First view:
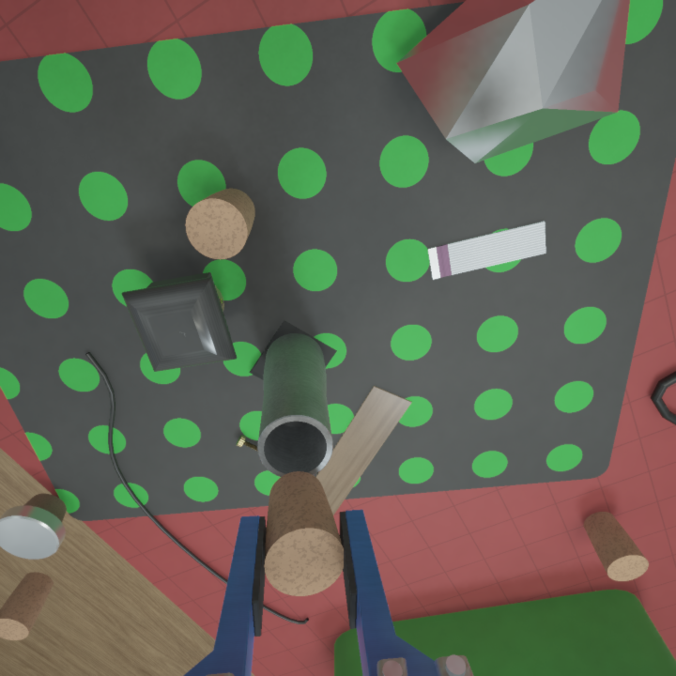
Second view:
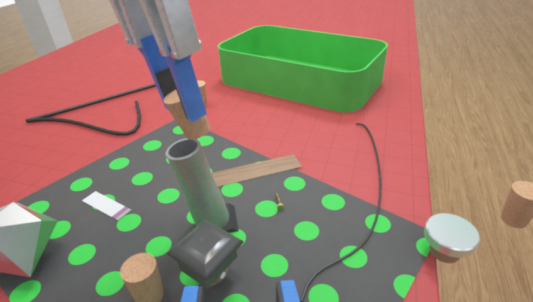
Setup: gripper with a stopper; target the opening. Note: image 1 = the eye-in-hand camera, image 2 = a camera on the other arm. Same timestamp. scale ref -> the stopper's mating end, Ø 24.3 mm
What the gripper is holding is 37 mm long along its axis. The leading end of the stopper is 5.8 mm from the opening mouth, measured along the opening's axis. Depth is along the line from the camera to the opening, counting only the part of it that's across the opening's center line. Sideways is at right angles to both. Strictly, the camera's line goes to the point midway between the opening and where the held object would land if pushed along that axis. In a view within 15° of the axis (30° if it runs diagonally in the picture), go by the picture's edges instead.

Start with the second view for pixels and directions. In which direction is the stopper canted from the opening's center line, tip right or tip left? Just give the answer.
Right
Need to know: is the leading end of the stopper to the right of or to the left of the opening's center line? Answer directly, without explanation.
Right
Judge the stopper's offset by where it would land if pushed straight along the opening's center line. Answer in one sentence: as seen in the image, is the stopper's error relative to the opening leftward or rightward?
Its error is rightward.
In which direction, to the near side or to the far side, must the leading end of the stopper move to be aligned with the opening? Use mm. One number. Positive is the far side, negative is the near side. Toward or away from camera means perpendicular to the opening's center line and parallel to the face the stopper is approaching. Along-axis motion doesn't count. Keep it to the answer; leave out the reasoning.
-6.8
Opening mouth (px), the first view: (295, 448)
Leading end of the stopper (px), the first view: (296, 495)
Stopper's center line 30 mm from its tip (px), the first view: (303, 548)
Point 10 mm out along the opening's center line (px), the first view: (295, 463)
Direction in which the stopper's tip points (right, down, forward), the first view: [-0.16, -0.26, 0.95]
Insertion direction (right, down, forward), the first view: [-0.09, -0.35, 0.93]
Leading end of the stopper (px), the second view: (198, 131)
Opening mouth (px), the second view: (183, 148)
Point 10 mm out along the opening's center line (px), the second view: (178, 138)
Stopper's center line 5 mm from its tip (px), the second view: (195, 127)
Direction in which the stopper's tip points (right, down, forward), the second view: [0.30, 0.76, 0.58]
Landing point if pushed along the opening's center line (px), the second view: (200, 137)
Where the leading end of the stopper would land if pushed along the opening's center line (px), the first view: (296, 486)
